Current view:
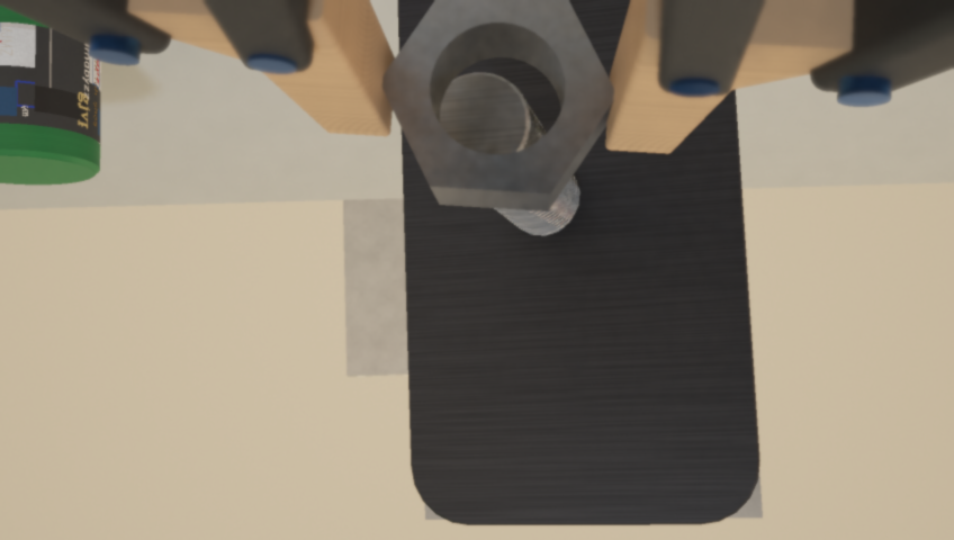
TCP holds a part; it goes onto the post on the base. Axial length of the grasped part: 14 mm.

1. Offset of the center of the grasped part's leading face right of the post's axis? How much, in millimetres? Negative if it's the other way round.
4.4
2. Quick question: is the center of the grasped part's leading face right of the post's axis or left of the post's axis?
Right
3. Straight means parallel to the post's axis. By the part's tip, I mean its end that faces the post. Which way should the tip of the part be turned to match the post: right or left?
Right
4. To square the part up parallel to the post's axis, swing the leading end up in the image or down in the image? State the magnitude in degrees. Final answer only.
0 degrees
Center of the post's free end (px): [476, 123]
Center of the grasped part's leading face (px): [500, 116]
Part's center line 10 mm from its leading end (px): [498, 96]
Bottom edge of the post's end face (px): [476, 173]
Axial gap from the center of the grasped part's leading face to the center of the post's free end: 4.3 mm
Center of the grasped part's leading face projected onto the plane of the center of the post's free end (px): [506, 124]
